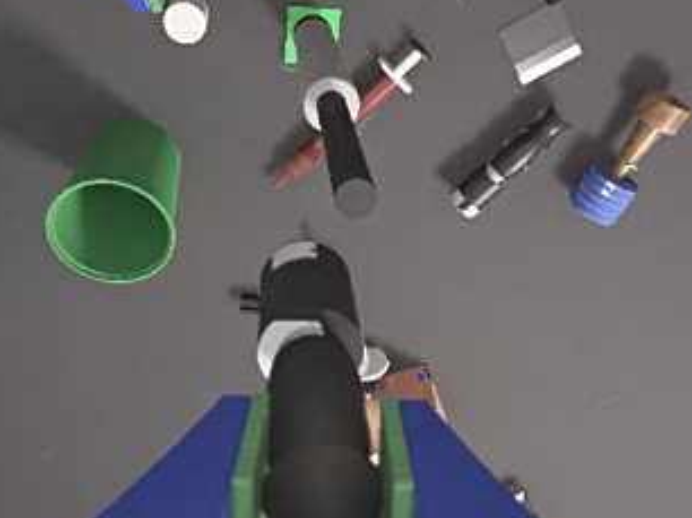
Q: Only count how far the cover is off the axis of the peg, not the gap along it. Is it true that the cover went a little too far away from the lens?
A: Yes

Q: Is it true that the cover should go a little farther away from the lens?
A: No

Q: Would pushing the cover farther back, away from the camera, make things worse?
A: Yes

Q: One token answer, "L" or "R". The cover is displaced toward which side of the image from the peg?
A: L

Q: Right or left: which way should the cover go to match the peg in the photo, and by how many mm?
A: Right, 12.1 mm

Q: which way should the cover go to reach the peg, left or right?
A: right
